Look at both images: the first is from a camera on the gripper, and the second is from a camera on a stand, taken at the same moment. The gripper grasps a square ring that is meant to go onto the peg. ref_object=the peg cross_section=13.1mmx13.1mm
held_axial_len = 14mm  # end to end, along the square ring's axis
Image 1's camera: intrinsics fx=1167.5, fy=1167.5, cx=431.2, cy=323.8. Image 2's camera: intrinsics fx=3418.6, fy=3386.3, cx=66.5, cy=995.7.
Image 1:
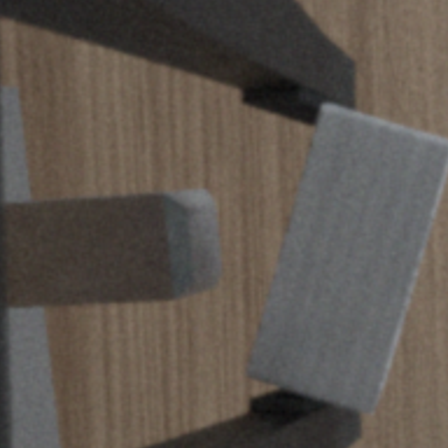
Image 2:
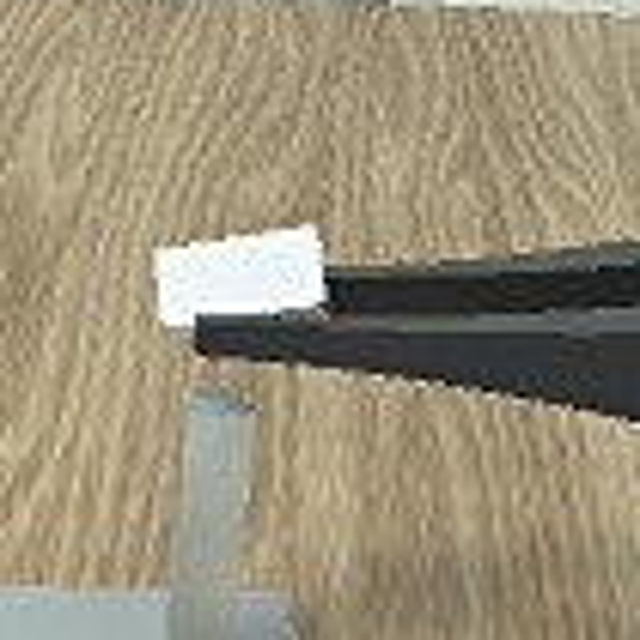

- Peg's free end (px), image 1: (205, 241)
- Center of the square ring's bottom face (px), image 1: (300, 239)
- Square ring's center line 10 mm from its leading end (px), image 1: (380, 263)
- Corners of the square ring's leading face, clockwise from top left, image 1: (322, 100), (346, 124), (282, 347), (242, 378)
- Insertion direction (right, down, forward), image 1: [-0.98, 0.04, 0.22]
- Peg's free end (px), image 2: (217, 392)
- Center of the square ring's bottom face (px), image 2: (246, 322)
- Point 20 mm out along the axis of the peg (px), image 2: (224, 291)
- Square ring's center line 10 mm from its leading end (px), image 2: (238, 269)
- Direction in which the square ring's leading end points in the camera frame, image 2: [0.15, 0.98, 0.11]
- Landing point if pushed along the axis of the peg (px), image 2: (241, 392)
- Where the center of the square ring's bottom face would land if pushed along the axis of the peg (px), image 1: (190, 245)

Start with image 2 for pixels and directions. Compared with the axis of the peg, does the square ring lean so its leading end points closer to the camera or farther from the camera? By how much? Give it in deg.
Closer, 20°

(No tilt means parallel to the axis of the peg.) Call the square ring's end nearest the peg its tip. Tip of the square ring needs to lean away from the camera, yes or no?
Yes

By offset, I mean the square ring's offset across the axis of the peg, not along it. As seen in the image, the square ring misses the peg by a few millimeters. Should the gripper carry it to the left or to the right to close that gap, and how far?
To the left, 4.6 mm

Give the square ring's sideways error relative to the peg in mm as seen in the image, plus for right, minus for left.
+4.6 mm

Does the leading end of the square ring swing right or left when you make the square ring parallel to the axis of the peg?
Left

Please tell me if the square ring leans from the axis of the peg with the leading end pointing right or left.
Right
